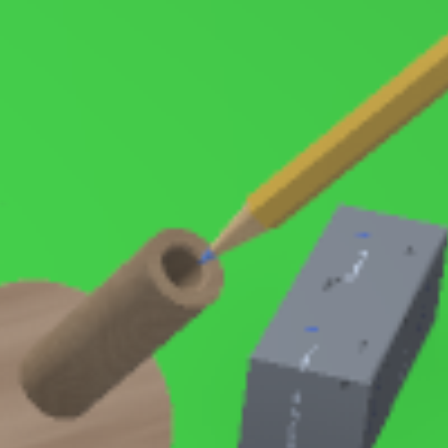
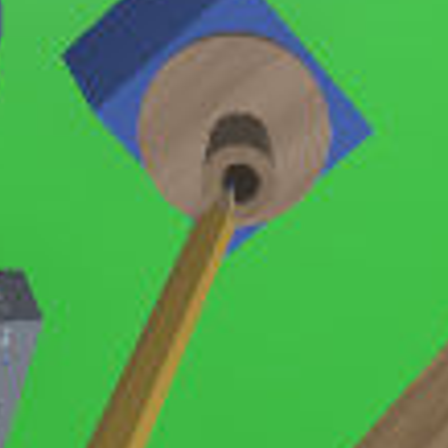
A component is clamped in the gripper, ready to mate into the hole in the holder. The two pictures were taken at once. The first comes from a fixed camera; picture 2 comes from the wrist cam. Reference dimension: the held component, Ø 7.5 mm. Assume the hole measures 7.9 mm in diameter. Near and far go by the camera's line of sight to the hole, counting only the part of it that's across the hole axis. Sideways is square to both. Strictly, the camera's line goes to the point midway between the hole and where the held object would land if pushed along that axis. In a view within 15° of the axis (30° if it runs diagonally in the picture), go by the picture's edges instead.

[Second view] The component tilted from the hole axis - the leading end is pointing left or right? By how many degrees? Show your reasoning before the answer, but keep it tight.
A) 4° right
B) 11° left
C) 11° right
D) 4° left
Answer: Leading end at (232, 185)
50 mm back along its center line: (167, 331)
If it were straight, that would be at (229, 251)
The difference has a component of 63.3 px left
At about 6.38 px/mm, that's 63.3 / 6.38 = 9.9 mm
Its tail end leans asin(9.9 / 50) = 11° that way, so its leading end points right
So: C

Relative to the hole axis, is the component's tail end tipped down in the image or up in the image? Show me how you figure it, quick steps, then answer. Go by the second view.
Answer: Leading end at (232, 185)
50 mm back along its center line: (167, 331)
If it were straight, that would be at (229, 251)
The difference has a component of 85.7 px down in the image
At about 6.1 px/mm, that's 85.7 / 6.1 = 14.0 mm
Its tail end leans asin(14.0 / 50) = 16° that way, so its leading end points up in the image
So: down

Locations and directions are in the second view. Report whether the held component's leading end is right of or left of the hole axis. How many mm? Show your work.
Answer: Leading end at (232, 185), hole at (238, 182)
Gap along the axis ≈ 2.8 mm
Pushed straight in, it lands at (232, 182)
Its miss has a component of 6.2 px left
Scale that way ≈ 4.96 px/mm
Offset = 6.2 / 4.96 = 1.2 mm
So: 1.2 mm left
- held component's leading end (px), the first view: (199, 263)
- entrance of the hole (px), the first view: (185, 267)
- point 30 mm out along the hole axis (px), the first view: (273, 189)
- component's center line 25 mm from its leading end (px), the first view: (300, 181)
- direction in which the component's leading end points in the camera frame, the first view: [-0.63, 0.56, 0.54]
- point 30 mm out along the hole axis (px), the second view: (238, 217)
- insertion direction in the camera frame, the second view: [0.01, -0.28, 0.96]
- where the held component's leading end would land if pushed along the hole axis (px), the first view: (191, 270)
